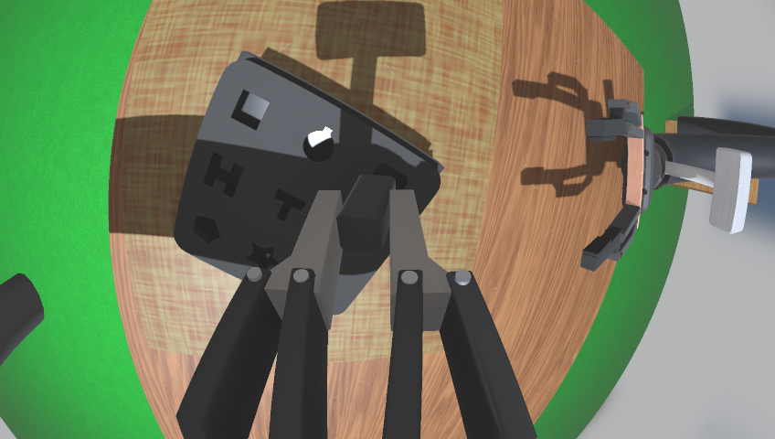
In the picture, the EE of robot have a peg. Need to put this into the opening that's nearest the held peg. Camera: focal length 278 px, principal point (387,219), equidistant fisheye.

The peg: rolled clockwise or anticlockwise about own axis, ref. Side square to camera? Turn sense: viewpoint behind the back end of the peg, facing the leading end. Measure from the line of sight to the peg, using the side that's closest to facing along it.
anticlockwise

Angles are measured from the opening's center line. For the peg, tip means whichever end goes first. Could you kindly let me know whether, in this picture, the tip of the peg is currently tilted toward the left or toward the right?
The tip is tilted toward the right.

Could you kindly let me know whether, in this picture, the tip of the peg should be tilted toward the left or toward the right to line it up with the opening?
The tip should be tilted toward the left.

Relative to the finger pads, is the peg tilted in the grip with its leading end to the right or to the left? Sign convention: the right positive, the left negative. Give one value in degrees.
+11

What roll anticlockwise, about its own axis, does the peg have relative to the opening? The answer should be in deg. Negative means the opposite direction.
+34

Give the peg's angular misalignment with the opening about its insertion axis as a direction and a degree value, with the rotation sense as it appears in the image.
anticlockwise 34 deg

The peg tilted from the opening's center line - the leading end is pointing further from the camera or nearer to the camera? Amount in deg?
nearer, 4°

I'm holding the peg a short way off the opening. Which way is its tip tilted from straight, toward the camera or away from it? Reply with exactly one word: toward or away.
toward

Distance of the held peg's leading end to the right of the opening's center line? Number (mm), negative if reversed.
-5

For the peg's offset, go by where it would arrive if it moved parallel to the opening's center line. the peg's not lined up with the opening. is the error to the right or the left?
to the left

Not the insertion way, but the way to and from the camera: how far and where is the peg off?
2 mm too close to the camera

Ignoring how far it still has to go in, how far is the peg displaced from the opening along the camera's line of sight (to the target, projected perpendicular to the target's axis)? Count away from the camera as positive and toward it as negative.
-2 mm
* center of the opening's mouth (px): (386,184)
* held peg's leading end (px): (377,191)
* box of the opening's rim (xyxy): [361, 160, 410, 206]
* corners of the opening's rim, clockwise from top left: (380,160), (410,178), (390,206), (361,190)
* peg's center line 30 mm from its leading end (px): (360,231)
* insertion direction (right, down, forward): [-0.12, -0.48, 0.87]
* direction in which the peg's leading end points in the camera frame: [0.19, -0.60, 0.78]
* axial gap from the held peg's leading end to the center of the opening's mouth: 11 mm
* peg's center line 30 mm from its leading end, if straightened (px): (384,222)
